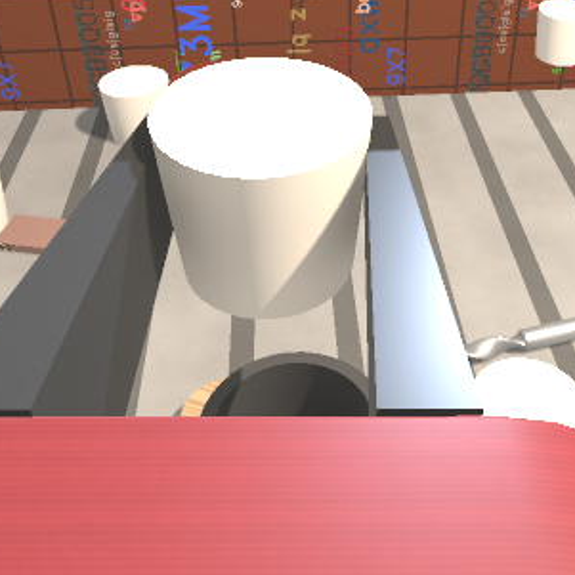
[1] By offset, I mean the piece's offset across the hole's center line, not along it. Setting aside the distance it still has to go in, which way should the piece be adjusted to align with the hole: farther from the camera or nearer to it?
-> Nearer

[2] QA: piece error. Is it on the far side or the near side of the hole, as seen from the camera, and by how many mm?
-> Far side, 4.4 mm

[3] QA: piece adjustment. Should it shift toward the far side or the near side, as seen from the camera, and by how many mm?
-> Near side, 4.4 mm

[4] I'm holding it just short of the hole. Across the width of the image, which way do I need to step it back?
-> To the right.

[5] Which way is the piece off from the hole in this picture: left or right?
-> left

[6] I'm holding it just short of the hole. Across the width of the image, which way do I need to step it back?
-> To the right.

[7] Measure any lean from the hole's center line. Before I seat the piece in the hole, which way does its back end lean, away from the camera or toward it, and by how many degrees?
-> Toward the camera, by 2.2 degrees.

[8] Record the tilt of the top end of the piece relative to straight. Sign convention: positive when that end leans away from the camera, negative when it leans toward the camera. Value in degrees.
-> -2.2°

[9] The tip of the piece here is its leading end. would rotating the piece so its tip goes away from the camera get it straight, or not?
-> no
